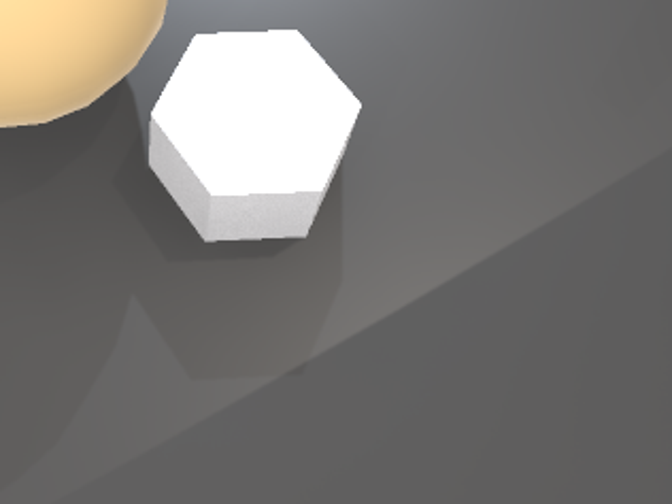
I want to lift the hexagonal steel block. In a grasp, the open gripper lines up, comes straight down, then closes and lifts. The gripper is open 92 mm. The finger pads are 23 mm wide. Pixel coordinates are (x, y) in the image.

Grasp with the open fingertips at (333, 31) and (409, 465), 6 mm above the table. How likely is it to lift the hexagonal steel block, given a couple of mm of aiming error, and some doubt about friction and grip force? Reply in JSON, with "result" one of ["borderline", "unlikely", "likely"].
{"result": "borderline"}
